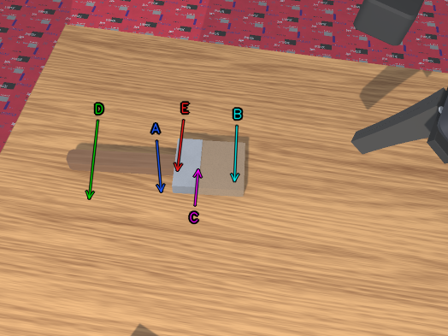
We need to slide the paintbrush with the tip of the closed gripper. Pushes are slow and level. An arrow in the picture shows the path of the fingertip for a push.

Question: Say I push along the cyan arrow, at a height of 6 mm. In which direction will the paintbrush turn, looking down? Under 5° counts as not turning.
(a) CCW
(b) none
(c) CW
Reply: c
